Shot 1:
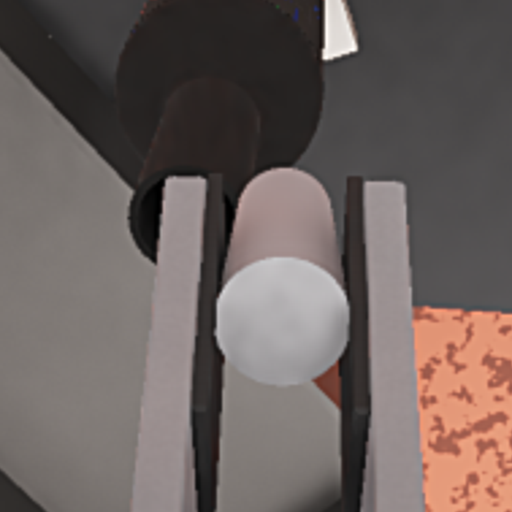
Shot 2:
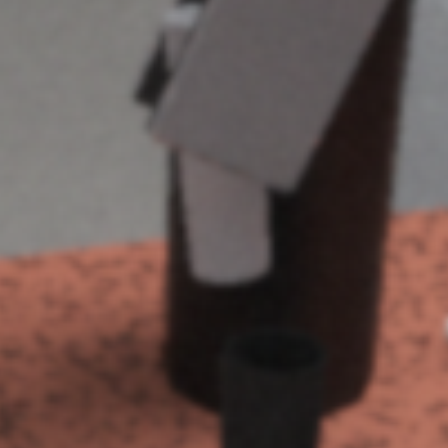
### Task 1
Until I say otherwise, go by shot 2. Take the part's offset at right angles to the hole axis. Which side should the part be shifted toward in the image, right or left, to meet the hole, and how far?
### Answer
Right, 7.8 mm

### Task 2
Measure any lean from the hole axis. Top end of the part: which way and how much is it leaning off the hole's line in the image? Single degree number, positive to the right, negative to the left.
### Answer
-6.7°

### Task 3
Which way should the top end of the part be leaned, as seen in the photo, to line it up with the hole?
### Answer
Right

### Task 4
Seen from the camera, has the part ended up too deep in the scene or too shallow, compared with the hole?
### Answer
Too deep

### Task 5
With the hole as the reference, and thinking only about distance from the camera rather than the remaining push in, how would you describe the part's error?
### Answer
Further from the camera than the target
